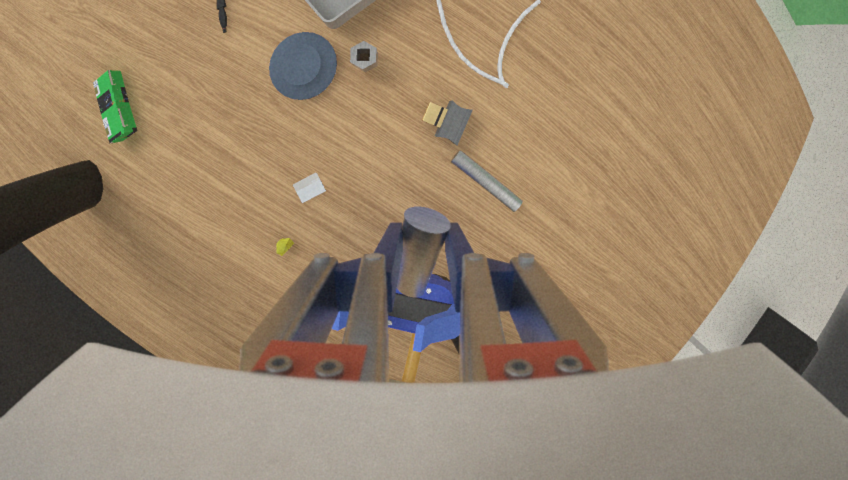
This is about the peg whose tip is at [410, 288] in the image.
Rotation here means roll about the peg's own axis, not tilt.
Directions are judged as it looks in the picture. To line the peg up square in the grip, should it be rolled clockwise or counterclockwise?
counterclockwise
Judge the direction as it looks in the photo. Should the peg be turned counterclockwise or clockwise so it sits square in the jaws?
counterclockwise
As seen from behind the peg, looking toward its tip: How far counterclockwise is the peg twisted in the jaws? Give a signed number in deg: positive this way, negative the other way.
-17.7
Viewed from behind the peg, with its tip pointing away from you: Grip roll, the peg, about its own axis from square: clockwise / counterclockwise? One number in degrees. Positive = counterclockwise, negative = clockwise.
-17.7
